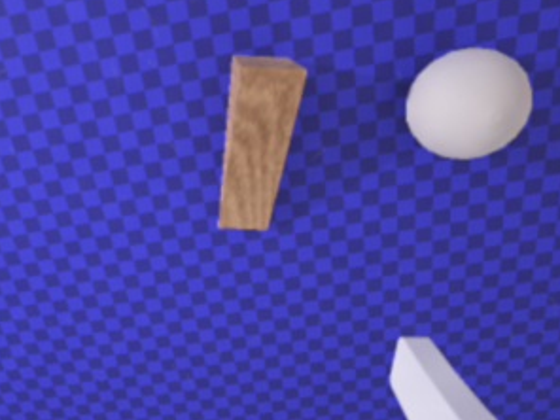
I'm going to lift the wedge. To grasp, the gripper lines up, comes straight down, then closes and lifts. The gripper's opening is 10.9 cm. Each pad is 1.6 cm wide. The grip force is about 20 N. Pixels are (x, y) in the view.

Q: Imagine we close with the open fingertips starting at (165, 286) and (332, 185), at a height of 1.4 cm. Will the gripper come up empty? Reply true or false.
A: true
